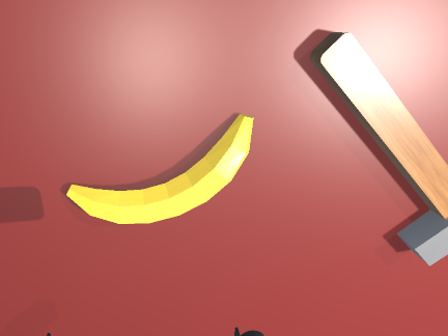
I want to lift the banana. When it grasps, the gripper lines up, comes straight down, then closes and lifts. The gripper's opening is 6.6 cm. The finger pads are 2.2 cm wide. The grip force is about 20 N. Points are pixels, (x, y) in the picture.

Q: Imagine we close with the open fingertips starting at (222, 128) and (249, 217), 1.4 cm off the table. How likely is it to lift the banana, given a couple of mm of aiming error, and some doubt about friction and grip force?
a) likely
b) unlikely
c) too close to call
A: b
